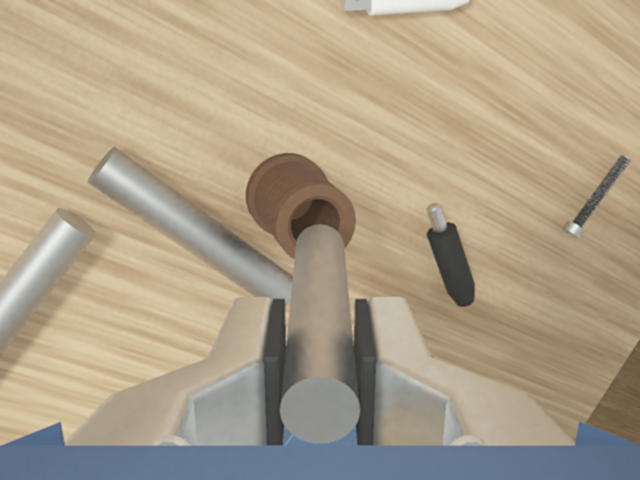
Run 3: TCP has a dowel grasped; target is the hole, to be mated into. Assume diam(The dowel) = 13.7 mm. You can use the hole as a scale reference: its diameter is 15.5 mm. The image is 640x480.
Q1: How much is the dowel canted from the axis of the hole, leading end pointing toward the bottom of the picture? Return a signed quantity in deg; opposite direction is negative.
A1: -1
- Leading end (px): x=320, y=247
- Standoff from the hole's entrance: 11 mm
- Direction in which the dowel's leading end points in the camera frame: [0.00, -0.36, 0.93]
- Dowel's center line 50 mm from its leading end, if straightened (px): x=391, y=327

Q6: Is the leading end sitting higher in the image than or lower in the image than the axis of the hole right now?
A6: Lower

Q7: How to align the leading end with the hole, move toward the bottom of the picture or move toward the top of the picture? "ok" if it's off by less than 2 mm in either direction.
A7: Up

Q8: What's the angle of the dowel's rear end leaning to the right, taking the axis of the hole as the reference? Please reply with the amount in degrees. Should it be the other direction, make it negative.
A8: -18

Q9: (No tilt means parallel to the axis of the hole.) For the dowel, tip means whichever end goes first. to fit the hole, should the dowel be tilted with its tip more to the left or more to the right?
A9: left
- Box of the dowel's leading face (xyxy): [295, 224, 344, 269]

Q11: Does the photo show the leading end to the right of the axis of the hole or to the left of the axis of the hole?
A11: Left
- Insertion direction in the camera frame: [-0.30, -0.33, 0.89]
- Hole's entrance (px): x=316, y=225
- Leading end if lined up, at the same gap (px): x=328, y=237
